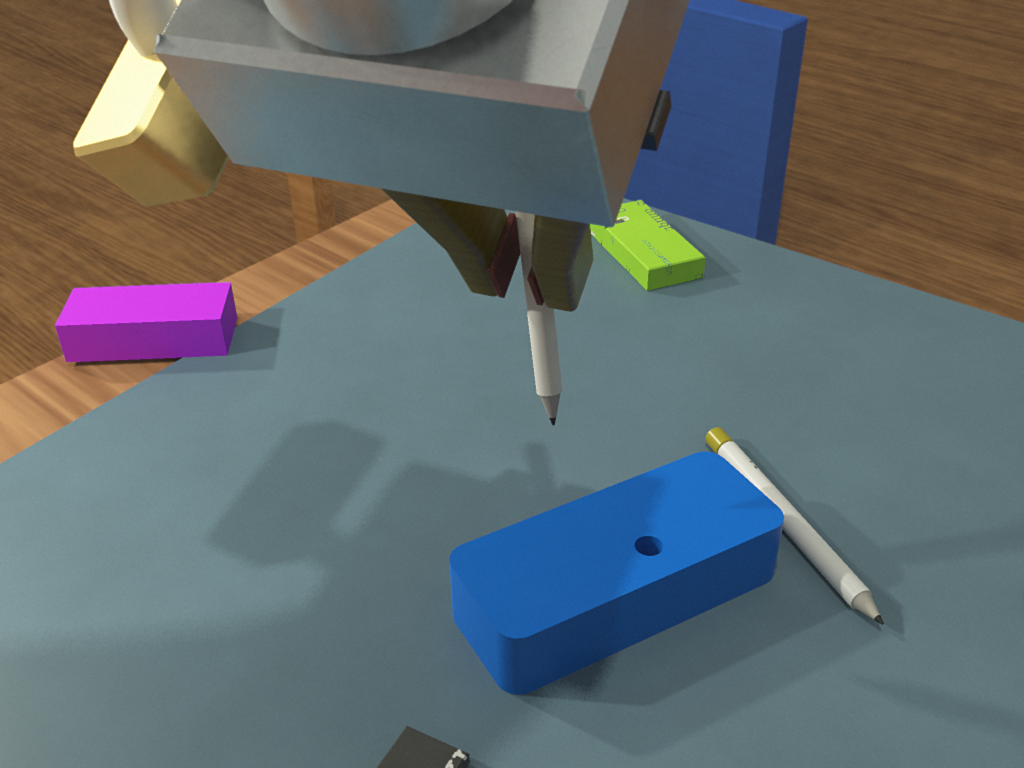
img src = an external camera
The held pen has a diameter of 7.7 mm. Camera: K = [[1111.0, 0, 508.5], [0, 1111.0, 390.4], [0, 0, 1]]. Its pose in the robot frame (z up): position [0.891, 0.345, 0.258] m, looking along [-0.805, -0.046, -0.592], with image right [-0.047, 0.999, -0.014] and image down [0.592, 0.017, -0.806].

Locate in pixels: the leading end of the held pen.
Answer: [553, 424]
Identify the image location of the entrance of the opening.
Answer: [648, 545]
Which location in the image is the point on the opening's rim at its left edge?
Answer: [634, 544]
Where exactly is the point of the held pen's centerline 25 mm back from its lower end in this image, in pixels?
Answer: [544, 344]
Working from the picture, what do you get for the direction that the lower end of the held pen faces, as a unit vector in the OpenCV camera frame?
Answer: [0.12, 0.93, 0.34]
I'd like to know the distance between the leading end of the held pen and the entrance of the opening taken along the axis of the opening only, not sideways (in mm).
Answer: 33 mm
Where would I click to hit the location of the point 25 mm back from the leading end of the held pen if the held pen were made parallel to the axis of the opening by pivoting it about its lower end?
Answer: [554, 354]
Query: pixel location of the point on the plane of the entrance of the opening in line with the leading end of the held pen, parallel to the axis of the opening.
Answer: [552, 508]
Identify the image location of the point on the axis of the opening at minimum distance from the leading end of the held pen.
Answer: [655, 460]
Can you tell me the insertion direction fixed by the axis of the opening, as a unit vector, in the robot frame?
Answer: [0.00, 0.00, -1.00]
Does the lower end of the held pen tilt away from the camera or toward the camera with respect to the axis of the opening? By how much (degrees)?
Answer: Toward, 15°
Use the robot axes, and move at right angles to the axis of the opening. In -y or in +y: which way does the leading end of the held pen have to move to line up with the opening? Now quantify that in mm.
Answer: +y, 29 mm
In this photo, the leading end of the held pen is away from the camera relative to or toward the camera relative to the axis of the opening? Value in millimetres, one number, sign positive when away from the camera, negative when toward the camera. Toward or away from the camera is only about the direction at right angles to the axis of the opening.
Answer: 14
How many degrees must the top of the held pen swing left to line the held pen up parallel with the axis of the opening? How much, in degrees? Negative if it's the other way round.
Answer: -8
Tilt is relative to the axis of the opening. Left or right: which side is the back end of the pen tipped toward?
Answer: Left
